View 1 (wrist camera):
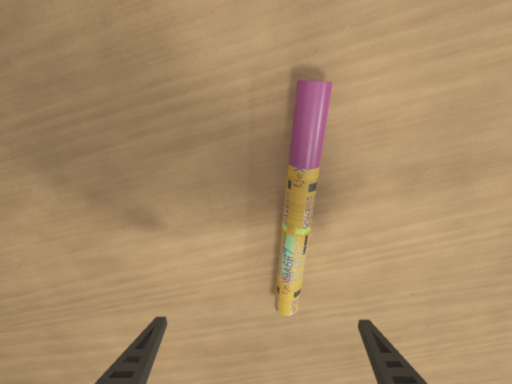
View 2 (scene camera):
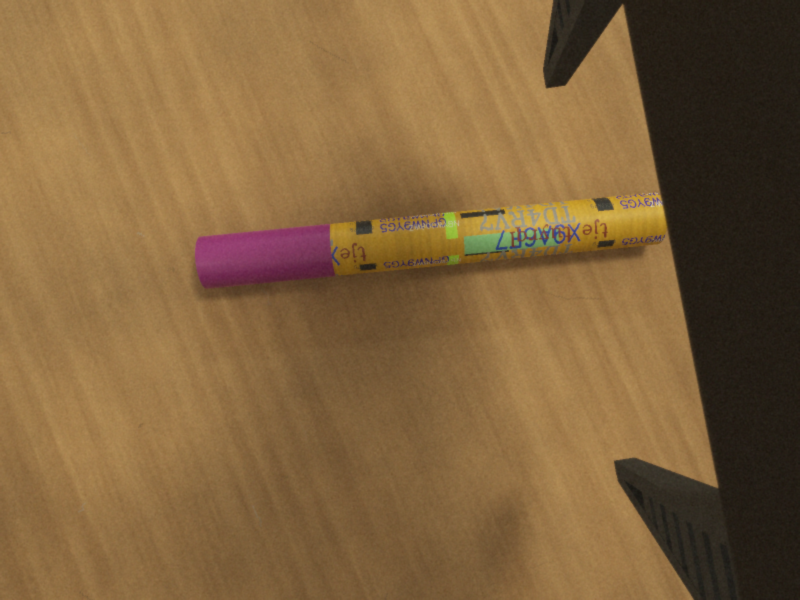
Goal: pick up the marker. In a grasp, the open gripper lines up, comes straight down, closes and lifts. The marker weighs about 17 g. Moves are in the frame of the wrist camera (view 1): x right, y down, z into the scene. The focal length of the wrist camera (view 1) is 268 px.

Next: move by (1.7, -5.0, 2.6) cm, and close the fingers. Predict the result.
It's held firmly, and lifts cleanly.

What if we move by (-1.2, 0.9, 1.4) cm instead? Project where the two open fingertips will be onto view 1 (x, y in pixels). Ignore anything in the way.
(153, 324) and (325, 326)

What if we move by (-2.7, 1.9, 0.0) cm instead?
(109, 360) and (300, 363)

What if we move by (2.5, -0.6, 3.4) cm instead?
(226, 282) and (378, 284)

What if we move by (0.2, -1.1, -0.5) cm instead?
(168, 300) and (367, 303)

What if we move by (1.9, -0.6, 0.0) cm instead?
(207, 308) and (399, 311)

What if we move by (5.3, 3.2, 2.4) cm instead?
(276, 356) and (438, 359)
